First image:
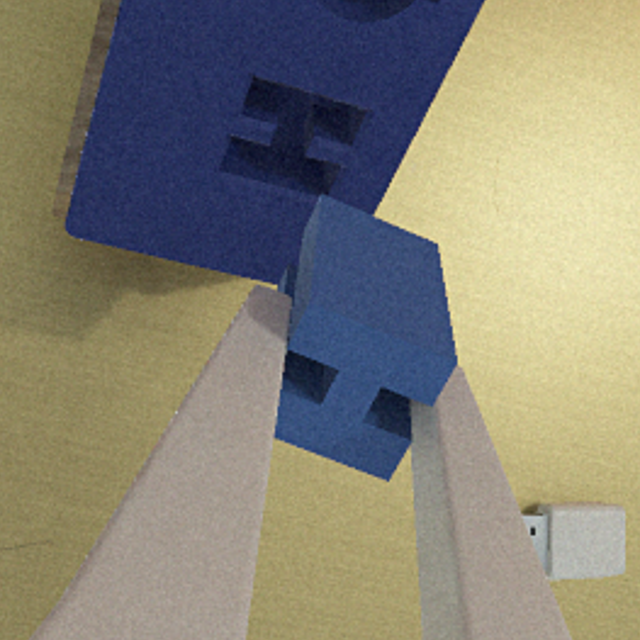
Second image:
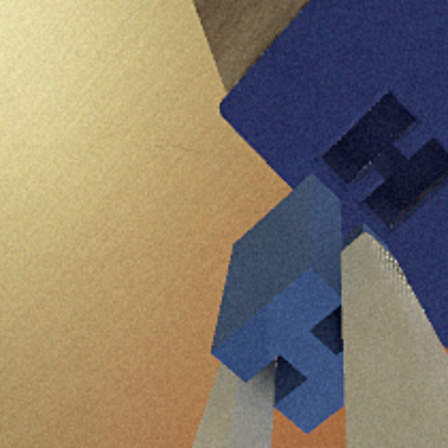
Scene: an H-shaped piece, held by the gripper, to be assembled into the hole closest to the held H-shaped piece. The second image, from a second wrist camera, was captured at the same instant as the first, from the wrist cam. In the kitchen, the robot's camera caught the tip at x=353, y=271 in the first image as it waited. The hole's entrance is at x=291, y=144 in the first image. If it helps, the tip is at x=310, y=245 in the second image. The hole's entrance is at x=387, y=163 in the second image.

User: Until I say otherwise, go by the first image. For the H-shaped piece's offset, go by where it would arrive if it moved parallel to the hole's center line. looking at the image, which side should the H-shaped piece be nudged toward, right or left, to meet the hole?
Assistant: left

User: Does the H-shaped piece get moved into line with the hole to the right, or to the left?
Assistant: left

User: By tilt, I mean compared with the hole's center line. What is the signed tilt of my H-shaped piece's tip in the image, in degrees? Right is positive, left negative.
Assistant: 4°

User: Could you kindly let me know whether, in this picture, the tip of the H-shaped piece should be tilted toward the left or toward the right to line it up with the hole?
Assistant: The tip should be tilted toward the left.

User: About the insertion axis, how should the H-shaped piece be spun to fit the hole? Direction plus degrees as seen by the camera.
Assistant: CCW 3°

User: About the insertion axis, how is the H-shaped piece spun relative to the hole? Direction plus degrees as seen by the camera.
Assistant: CW 3°

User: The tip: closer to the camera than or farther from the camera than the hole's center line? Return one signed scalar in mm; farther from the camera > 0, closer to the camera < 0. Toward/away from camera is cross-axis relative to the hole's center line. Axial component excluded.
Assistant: 3.6

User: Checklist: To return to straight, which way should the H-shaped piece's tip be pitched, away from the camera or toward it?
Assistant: The tip should be pitched 18° toward the camera.

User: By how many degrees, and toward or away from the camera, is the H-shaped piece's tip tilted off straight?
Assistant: 18 degrees, away from the camera.
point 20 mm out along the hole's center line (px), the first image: x=293, y=221
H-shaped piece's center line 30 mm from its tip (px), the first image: x=351, y=378
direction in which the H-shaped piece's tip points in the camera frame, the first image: [0.02, -0.42, 0.91]
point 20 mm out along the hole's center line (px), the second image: x=360, y=196
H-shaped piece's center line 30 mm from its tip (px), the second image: x=308, y=339
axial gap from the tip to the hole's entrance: 28.0 mm
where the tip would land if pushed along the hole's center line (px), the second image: x=355, y=192
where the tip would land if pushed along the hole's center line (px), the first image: x=343, y=158
